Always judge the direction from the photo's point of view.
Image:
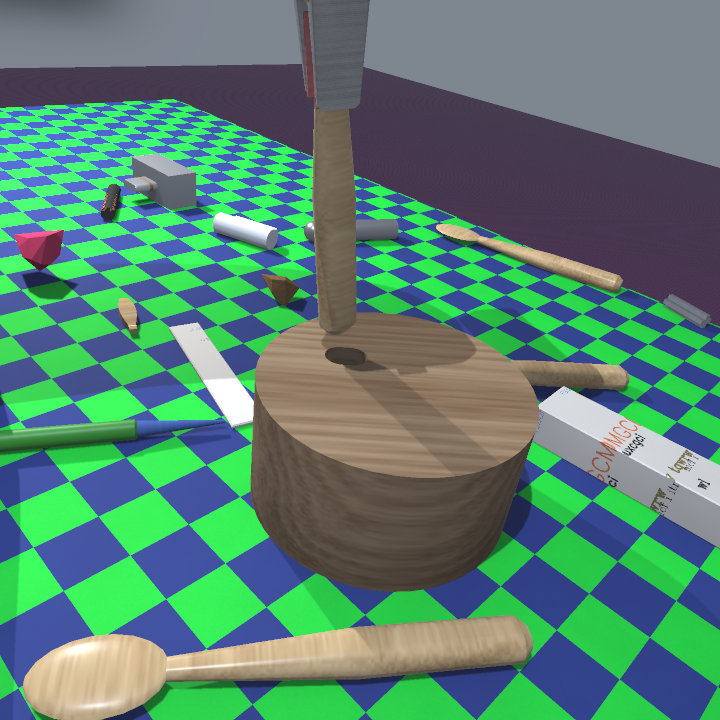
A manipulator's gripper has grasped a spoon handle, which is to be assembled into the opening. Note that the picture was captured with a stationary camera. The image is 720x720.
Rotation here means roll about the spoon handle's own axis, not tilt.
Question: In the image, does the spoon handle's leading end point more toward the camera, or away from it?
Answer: Away
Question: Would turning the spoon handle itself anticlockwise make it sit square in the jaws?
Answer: No
